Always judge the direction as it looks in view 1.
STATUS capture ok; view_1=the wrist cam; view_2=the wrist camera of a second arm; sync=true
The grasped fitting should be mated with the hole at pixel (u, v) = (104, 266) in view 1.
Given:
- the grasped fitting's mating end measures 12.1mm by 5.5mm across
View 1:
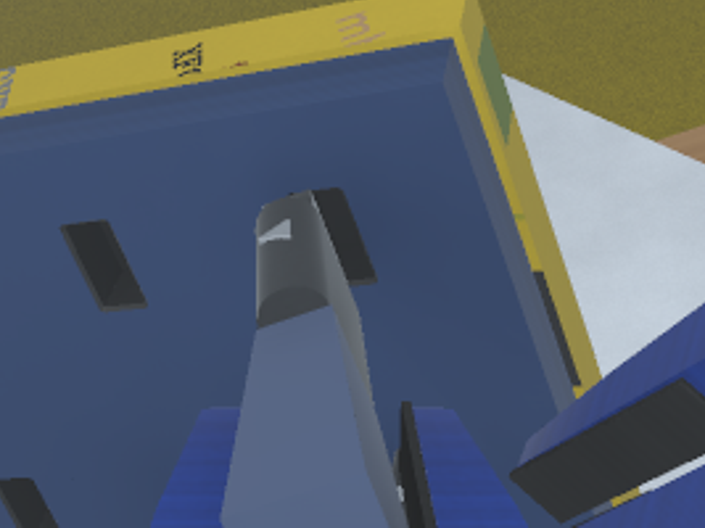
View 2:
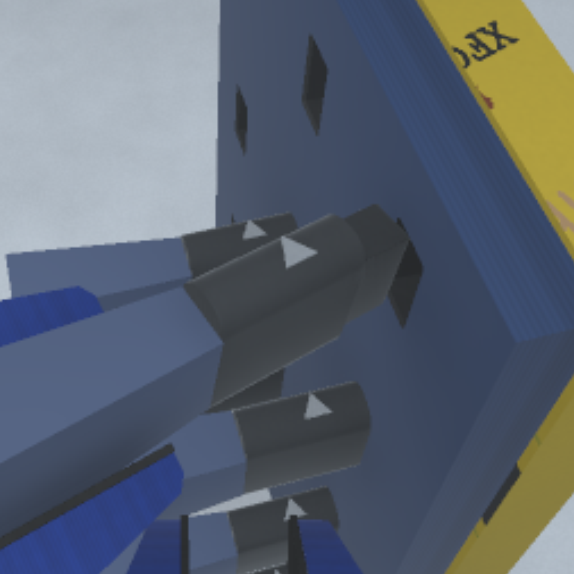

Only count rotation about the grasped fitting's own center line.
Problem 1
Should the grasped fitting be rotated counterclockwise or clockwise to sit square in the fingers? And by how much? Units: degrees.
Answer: 21 degrees clockwise
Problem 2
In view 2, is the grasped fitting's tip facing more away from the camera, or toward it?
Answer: Away
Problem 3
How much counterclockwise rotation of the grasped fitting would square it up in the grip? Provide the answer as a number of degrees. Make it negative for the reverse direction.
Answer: -21
